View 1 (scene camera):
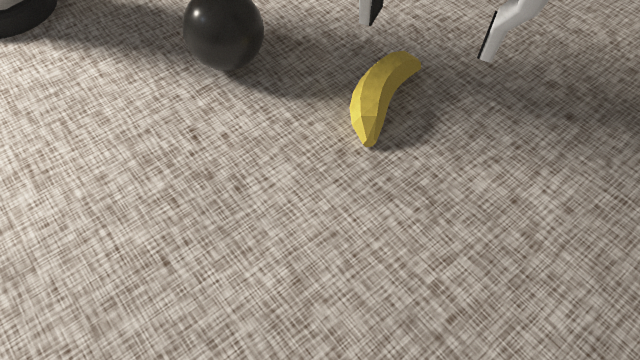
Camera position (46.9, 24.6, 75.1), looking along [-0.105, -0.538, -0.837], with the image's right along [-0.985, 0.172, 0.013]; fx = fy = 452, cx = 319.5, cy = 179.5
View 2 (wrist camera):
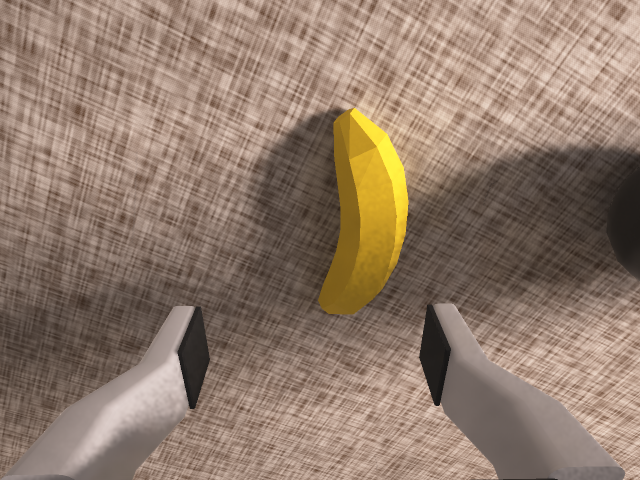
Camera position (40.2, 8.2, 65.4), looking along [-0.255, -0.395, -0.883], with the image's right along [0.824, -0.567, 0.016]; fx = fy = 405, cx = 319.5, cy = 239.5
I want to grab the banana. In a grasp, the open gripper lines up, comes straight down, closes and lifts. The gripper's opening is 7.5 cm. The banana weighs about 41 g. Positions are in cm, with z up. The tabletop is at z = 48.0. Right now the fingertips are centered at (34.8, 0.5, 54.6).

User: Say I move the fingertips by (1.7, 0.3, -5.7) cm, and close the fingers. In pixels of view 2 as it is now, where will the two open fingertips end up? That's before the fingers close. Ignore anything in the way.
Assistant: (258, 227) and (422, 226)

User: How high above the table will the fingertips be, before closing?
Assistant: 0.8 cm

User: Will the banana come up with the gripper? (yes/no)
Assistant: yes
